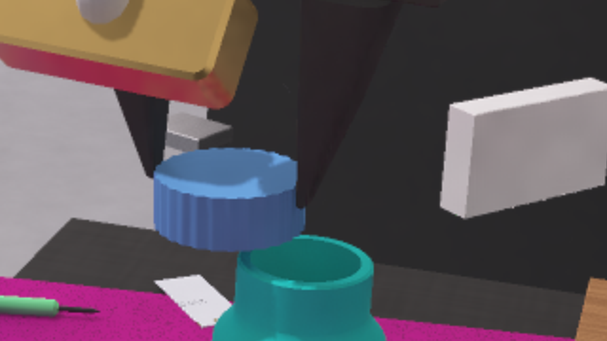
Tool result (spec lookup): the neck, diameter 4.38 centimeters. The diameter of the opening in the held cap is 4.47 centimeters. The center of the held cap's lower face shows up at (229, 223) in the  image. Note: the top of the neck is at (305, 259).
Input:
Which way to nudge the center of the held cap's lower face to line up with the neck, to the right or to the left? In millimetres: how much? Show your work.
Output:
Leading end at (229, 223), neck at (305, 259)
Gap along the axis ≈ 8.0 mm
Pushed straight on, it lands at (228, 246)
Its miss has a component of 78.4 px to the left
Scale that way ≈ 3.12 px/mm
Offset = 78.4 / 3.12 = 25.1 mm
Answer: Right, 25.1 mm
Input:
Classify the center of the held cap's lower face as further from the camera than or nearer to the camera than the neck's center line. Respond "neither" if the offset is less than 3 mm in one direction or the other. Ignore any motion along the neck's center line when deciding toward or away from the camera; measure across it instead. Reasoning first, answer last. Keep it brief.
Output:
Leading end at (229, 223), neck at (305, 259)
Gap along the axis ≈ 8.0 mm
Pushed straight on, it lands at (228, 246)
Its miss has a component of 8.1 px further from the camera
Scale that way ≈ 1.2 px/mm
Offset = 8.1 / 1.2 = 6.8 mm
Answer: Further
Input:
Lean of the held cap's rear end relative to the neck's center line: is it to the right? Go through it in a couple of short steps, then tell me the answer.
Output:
Leading end at (229, 223)
10 mm back along its center line: (230, 193)
If it were straight, that would be at (231, 194)
The difference has a component of 1.4 px to the left
At about 3.13 px/mm, that's 1.4 / 3.13 = 0.4 mm
Its rear end leans asin(0.4 / 10) = 2° that way, so its leading end points to the right
Answer: No
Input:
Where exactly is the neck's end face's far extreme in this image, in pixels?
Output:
(306, 235)
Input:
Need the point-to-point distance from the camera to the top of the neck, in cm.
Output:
61.1 cm
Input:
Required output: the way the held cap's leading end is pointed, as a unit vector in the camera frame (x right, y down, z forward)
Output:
[-0.03, 0.97, 0.25]
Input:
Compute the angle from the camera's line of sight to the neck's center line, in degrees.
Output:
67°
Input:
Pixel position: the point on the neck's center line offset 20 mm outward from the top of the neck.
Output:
(310, 201)
